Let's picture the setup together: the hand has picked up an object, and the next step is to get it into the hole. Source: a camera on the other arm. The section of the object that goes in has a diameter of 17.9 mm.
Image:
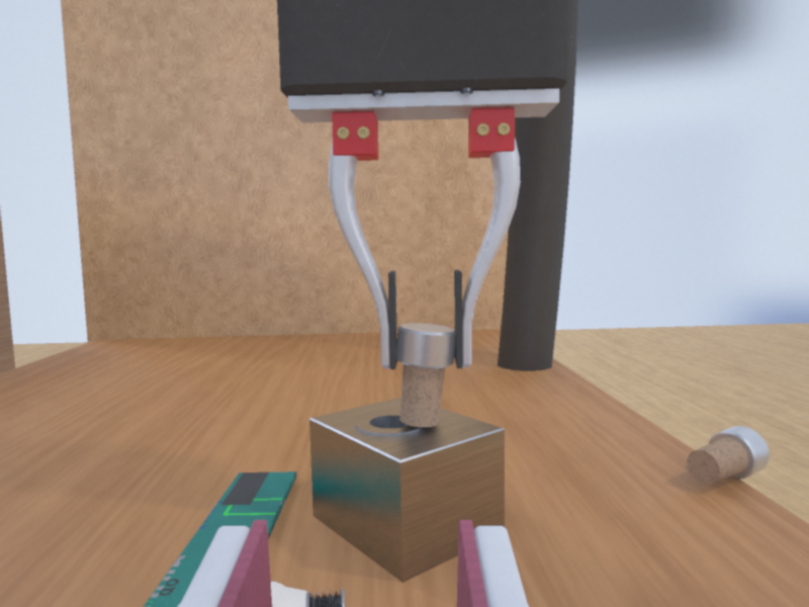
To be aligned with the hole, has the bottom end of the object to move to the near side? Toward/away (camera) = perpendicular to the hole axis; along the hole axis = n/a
No
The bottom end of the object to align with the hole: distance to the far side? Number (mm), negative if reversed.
2.4
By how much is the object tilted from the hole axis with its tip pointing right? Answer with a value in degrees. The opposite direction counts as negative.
-6
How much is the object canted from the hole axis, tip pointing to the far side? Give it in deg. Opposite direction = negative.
0
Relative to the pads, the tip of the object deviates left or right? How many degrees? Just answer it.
6° left
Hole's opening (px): (390, 421)
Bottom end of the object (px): (419, 420)
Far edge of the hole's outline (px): (391, 415)
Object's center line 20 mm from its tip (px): (423, 375)
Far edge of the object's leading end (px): (418, 414)
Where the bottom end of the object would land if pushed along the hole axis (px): (419, 422)
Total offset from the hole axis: 12.7 mm
